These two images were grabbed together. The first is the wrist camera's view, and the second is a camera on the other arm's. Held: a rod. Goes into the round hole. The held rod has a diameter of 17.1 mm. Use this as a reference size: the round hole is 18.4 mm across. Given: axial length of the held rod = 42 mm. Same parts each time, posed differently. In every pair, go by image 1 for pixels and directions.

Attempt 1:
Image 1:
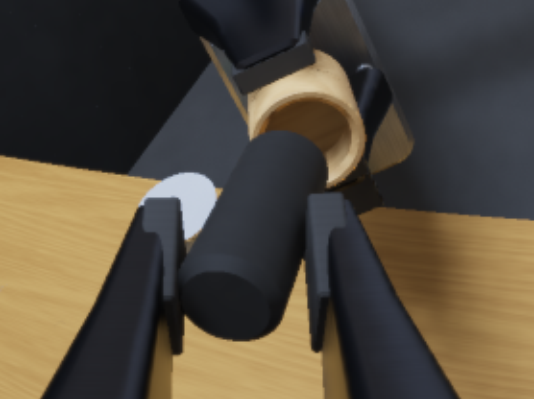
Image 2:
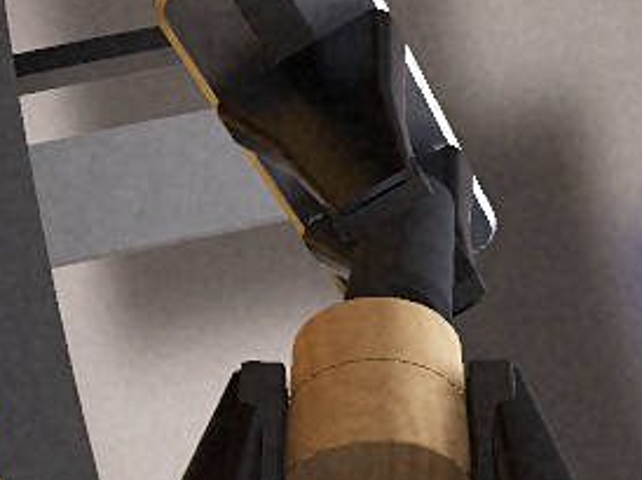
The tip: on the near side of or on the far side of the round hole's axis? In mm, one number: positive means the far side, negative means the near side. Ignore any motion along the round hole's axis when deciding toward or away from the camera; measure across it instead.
-1.6
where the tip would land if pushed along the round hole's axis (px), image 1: (283, 140)

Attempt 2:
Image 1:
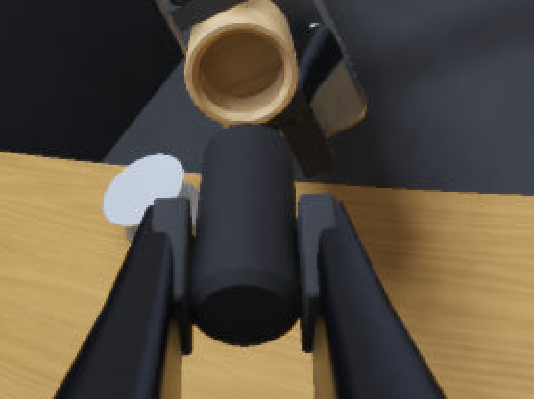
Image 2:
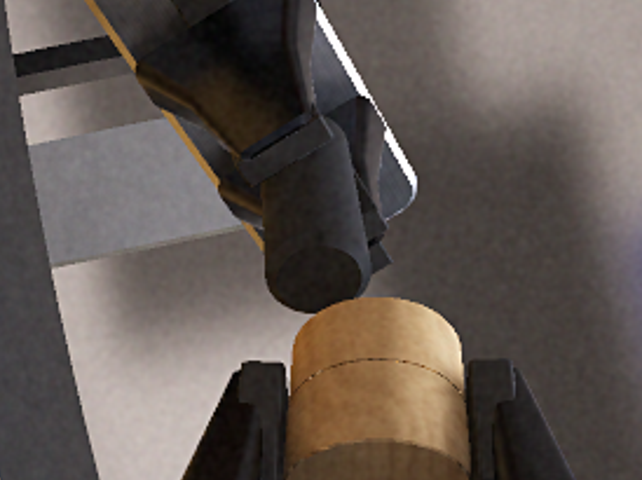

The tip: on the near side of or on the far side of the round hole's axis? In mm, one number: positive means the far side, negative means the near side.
9.5

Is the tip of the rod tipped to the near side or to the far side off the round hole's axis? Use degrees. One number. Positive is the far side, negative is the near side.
-8
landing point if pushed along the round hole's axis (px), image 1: (246, 116)

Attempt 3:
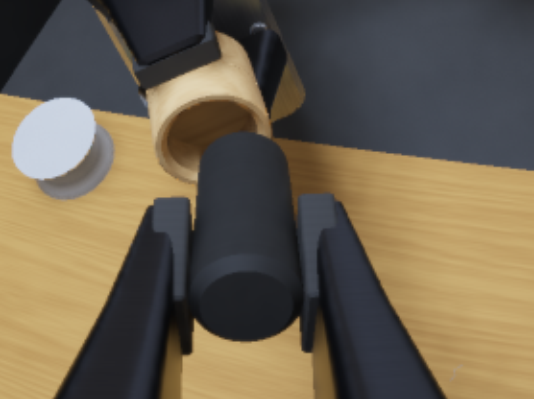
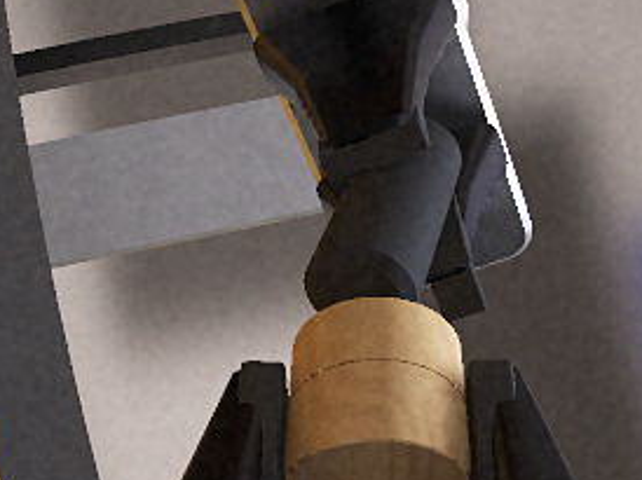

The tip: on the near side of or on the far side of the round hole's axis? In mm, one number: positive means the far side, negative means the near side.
2.0

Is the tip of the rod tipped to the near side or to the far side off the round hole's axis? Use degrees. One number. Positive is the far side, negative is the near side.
13
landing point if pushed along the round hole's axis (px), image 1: (237, 144)

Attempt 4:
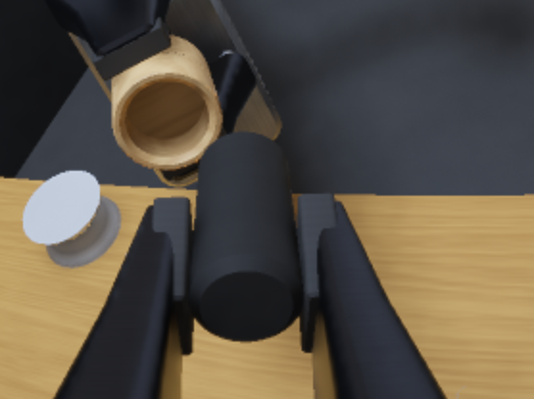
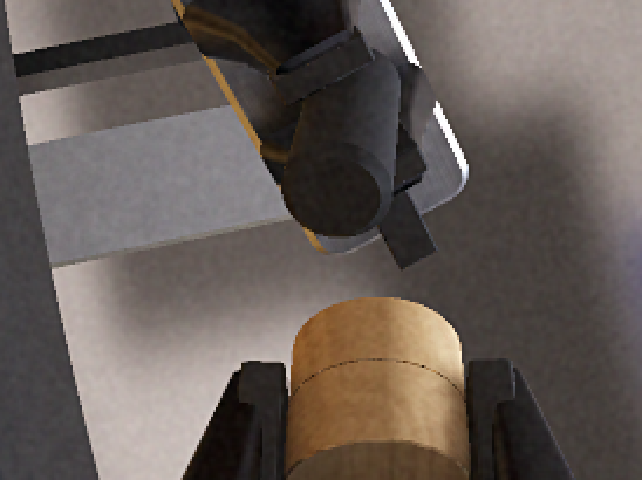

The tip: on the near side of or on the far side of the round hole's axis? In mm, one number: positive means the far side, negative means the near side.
2.8
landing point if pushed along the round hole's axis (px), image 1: (227, 119)

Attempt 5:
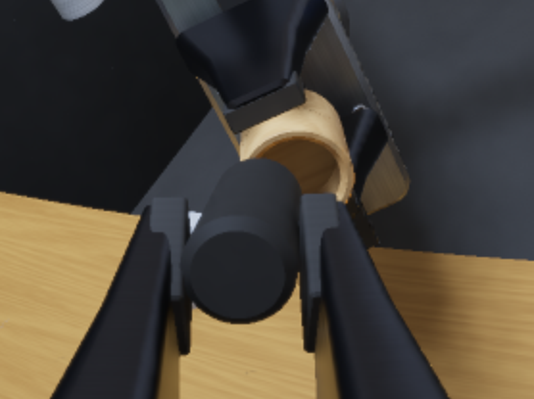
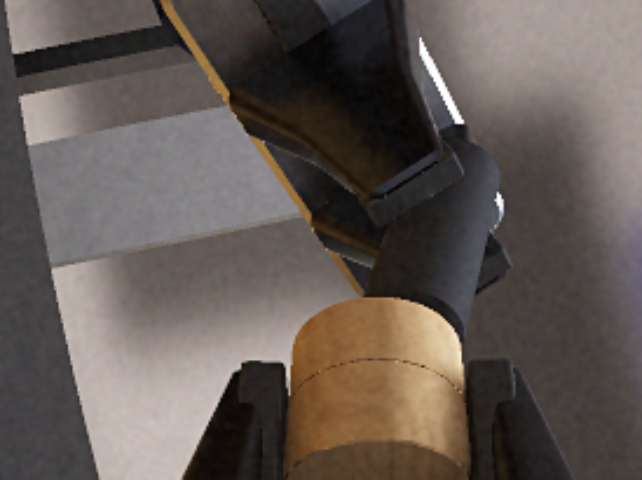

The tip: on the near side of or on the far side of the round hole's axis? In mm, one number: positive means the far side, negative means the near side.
-2.1

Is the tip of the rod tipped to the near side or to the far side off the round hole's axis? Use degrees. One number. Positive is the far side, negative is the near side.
14
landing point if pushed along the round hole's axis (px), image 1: (258, 175)

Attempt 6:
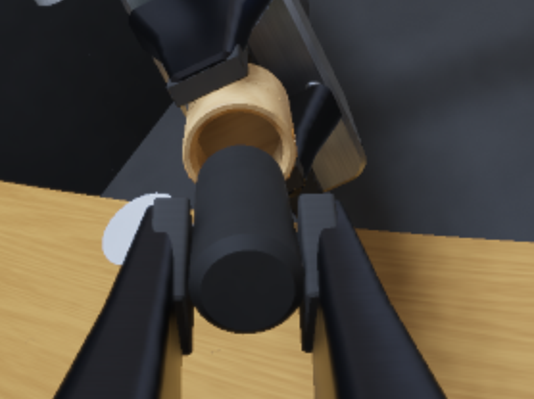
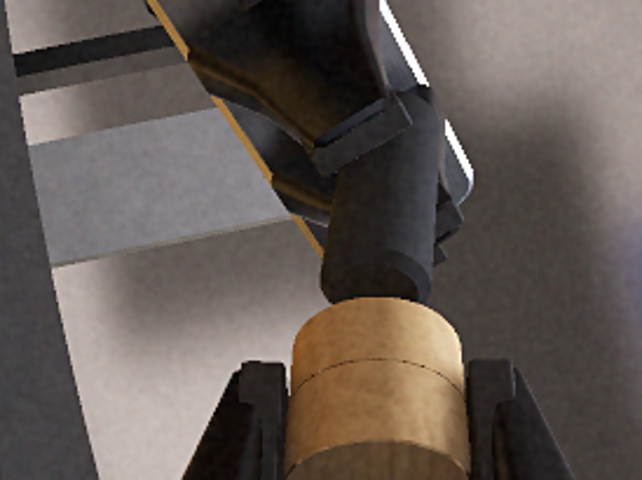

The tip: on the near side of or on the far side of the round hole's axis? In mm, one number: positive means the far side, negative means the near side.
0.3

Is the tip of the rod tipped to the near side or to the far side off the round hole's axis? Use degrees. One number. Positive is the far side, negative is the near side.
7
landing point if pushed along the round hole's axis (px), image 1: (240, 155)
